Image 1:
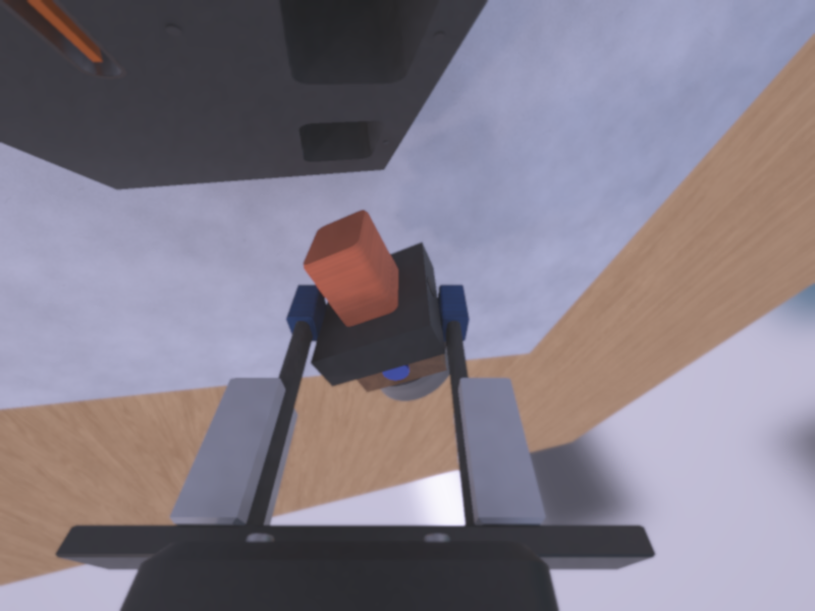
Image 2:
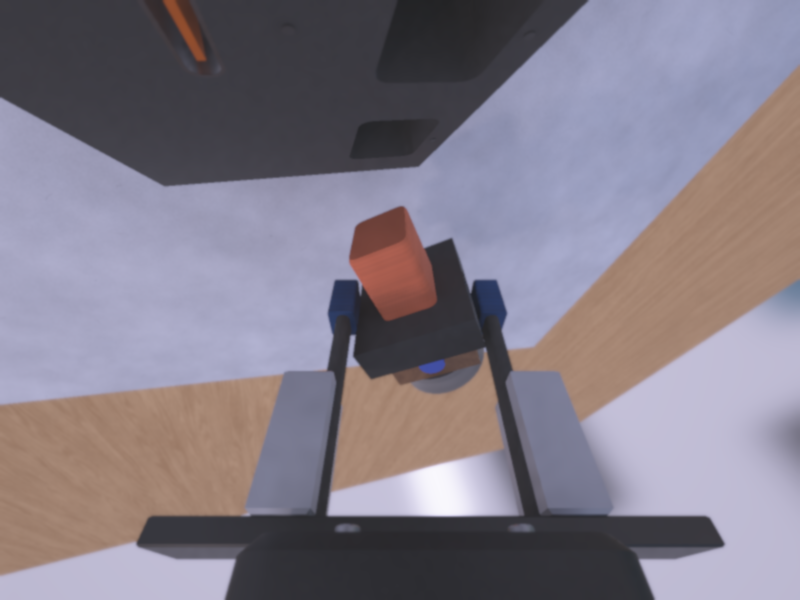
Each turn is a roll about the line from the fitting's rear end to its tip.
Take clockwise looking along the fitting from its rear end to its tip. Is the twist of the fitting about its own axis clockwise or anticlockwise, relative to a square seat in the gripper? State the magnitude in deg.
Clockwise, 1 degree

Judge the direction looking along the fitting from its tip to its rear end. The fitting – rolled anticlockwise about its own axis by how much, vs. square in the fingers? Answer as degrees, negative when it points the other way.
1

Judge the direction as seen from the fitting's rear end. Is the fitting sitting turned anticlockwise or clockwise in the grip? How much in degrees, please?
Clockwise, 1 degree
